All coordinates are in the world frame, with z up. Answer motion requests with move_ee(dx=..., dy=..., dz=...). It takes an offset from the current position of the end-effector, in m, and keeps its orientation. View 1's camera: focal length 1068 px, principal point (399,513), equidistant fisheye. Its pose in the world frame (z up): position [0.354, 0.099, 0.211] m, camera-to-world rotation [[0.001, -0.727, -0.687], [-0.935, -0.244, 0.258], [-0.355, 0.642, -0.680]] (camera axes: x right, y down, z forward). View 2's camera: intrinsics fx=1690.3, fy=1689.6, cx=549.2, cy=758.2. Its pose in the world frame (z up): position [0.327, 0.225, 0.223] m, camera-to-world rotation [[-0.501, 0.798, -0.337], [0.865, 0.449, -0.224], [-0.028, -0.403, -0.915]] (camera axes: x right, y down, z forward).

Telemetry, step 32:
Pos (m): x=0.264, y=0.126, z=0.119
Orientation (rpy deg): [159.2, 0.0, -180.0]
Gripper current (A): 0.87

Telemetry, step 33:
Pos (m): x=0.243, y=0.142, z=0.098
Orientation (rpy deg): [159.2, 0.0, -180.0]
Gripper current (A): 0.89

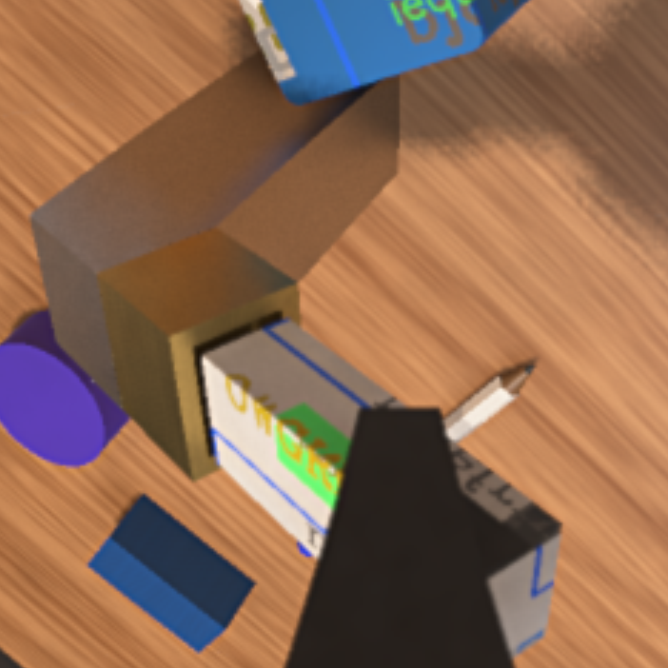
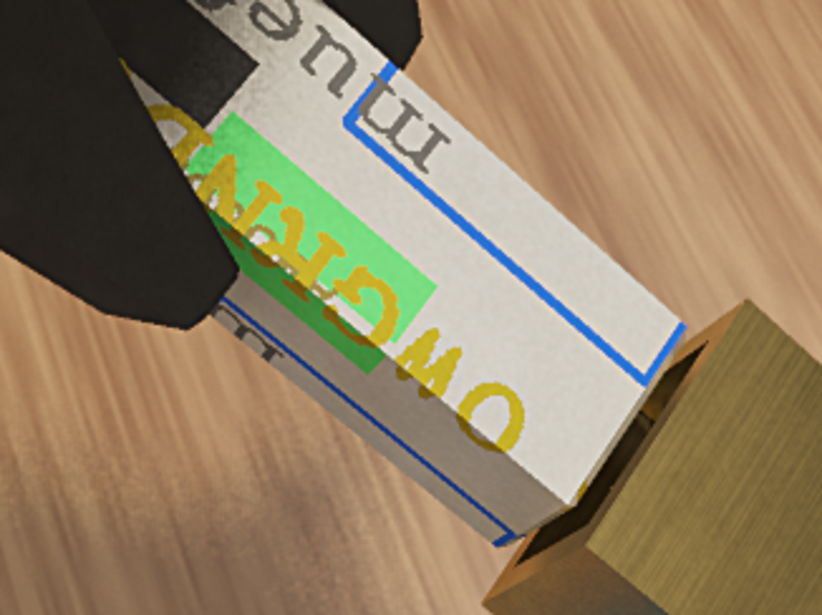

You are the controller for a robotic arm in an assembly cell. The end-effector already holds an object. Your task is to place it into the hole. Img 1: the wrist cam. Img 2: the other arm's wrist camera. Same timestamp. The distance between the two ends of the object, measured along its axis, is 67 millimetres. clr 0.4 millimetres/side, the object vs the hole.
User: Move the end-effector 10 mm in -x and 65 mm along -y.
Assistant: move_ee(dx=-0.010, dy=-0.065, dz=0.000)

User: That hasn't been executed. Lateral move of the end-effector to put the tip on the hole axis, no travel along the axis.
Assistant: move_ee(dx=0.000, dy=0.000, dz=0.000)
